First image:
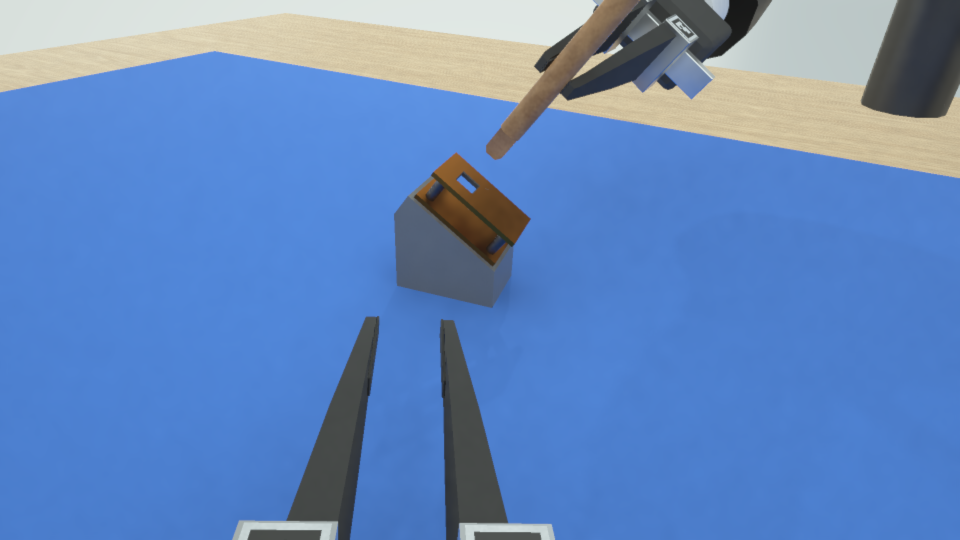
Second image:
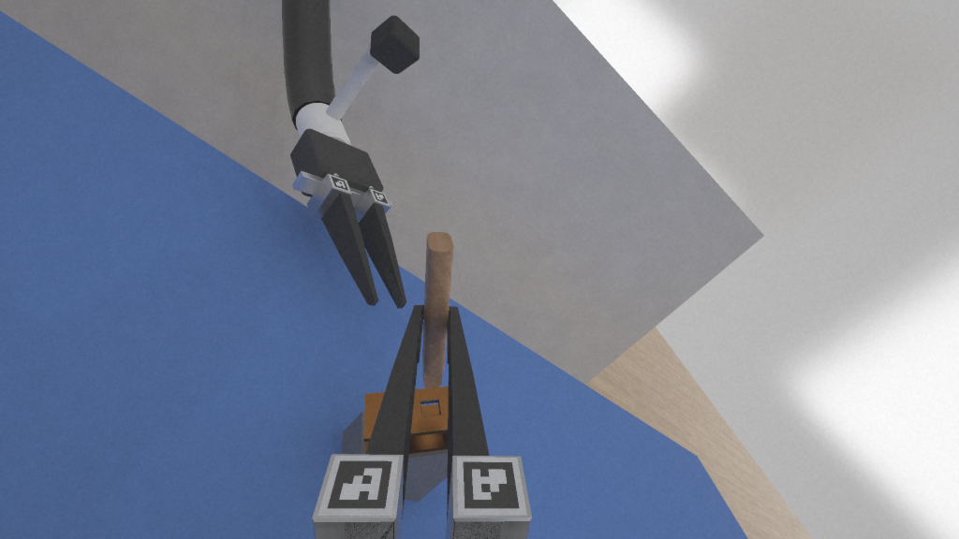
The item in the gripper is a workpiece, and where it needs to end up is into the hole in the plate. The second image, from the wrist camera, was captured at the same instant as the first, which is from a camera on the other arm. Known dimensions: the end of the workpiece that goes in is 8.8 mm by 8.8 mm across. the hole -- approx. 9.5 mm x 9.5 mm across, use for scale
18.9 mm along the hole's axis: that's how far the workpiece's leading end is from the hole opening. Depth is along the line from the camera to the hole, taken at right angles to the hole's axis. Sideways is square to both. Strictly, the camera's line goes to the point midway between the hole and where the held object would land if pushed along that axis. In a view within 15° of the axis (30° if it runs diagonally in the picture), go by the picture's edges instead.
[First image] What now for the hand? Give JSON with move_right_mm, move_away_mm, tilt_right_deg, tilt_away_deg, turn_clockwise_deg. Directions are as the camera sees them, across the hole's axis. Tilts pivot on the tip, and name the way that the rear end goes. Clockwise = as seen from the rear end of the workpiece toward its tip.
{"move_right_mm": -0.1, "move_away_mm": 0.0, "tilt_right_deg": 0, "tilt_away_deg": 0, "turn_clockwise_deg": 0}
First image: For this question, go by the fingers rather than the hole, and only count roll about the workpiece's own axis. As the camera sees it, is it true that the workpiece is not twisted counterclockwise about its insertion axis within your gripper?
No
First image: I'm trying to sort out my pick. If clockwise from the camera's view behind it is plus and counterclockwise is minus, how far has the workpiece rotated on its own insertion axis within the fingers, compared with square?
-8.7°
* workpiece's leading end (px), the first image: [492, 154]
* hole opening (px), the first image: [468, 182]
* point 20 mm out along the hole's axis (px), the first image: [493, 152]
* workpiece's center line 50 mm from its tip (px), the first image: [566, 65]
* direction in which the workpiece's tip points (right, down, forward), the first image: [-0.57, 0.58, 0.58]
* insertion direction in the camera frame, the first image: [-0.56, 0.58, 0.58]
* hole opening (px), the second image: [430, 407]
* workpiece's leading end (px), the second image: [431, 384]
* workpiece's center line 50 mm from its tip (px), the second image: [436, 308]
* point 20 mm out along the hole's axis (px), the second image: [432, 382]
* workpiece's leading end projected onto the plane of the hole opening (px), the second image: [430, 407]
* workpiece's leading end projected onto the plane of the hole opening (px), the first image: [468, 182]
